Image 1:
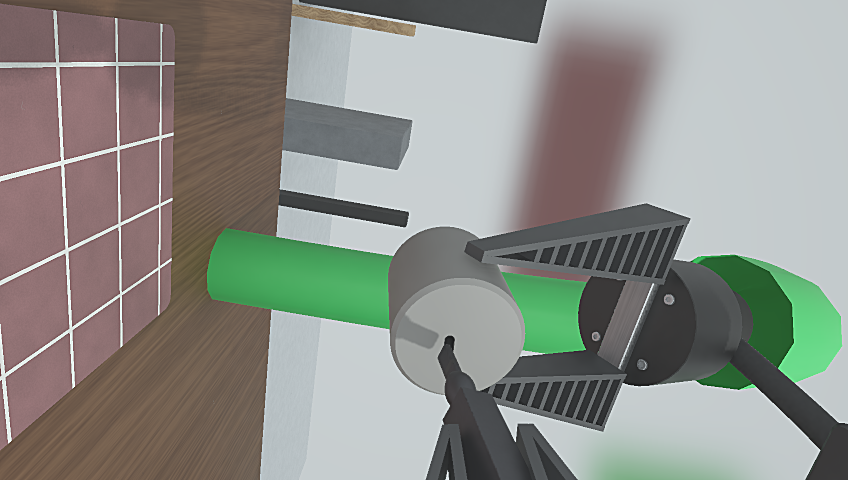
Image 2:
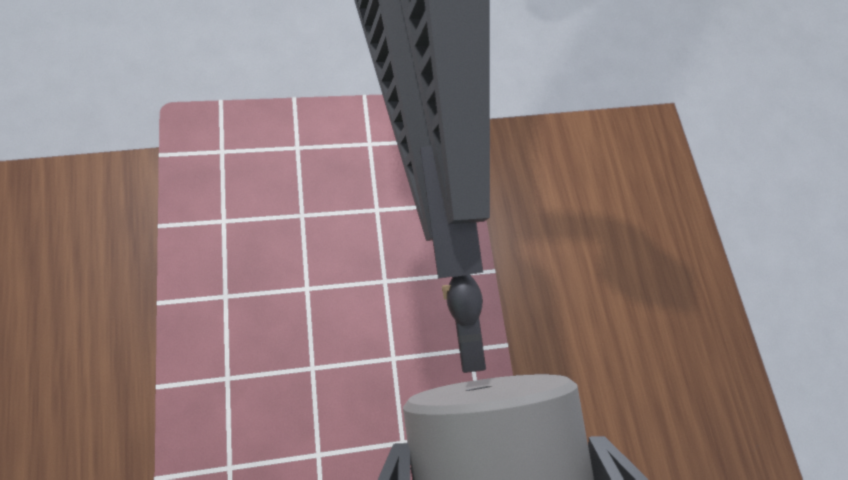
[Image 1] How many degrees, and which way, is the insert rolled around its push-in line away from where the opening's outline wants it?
20° clockwise.

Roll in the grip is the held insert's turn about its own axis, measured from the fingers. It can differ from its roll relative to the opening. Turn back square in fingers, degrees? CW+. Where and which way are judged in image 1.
-24°

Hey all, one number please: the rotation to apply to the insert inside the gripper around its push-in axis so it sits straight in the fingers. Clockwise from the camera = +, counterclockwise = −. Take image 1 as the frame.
-24°

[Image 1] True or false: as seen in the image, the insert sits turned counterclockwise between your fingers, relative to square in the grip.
False

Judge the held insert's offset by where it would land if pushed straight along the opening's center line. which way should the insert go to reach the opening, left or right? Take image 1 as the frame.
right

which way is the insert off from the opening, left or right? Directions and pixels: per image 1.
left

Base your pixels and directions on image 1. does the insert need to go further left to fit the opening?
no

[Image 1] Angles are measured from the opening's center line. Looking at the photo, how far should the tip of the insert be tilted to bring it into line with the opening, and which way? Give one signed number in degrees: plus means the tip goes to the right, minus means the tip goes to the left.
7°

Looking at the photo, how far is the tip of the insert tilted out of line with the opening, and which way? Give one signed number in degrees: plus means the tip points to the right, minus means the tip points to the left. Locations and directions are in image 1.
-7°

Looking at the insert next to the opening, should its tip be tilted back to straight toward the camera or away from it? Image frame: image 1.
Its tip should be tilted back away from the camera.

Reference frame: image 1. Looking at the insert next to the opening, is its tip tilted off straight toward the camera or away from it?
Its tip is tilted off toward the camera.

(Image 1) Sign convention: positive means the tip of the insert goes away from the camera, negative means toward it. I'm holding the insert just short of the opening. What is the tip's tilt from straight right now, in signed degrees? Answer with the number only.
-4

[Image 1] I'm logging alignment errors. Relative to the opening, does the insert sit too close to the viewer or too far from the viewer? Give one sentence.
It sits too close to the viewer.

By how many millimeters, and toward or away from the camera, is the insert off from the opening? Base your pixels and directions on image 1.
1 mm toward the camera.
